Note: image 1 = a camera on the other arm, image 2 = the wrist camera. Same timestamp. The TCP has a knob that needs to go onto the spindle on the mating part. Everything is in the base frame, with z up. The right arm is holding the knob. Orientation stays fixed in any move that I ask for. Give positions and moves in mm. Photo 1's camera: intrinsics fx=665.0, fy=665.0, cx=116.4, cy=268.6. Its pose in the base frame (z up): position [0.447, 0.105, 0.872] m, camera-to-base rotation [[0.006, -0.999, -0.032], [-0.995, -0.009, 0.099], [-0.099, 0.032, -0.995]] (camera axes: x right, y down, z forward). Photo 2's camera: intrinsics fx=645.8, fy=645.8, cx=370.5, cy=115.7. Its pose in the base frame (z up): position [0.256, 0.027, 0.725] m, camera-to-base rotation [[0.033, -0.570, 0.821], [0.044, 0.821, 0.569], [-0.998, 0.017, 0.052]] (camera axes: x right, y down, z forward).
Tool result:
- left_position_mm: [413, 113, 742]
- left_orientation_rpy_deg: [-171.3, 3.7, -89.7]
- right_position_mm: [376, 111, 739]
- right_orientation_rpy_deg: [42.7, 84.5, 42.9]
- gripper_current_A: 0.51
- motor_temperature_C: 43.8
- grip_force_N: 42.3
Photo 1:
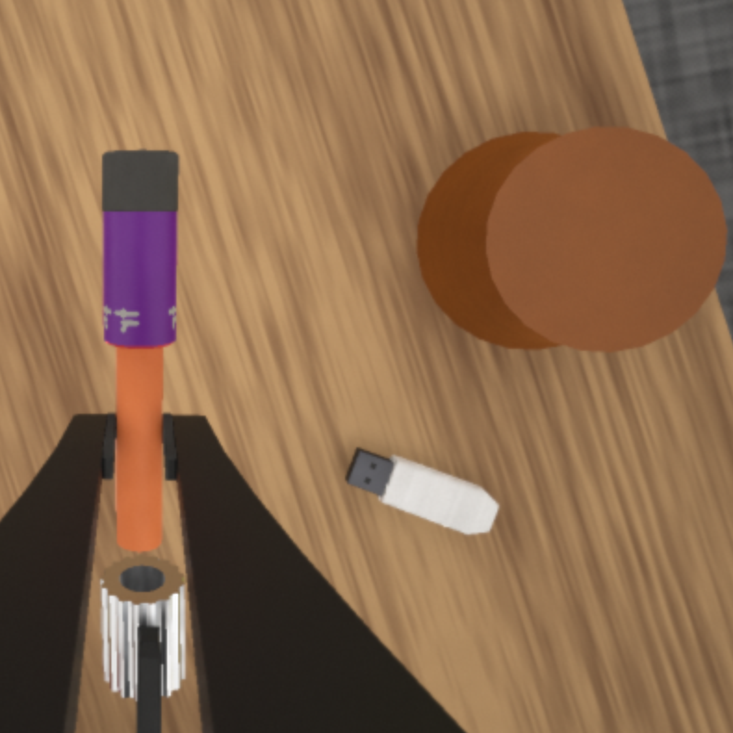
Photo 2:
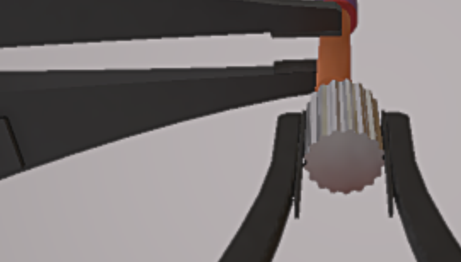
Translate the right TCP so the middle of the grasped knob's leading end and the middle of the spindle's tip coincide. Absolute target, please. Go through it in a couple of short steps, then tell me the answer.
Now at [376, 111, 739]
Move by [9, 1, 3]
x: 376 + 9 = 385
y: 111 + 1 = 112
z: 739 + 3 = 742
Final answer: [385, 112, 742]

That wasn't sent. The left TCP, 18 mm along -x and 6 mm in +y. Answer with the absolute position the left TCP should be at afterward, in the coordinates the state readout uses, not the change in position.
[395, 119, 742]
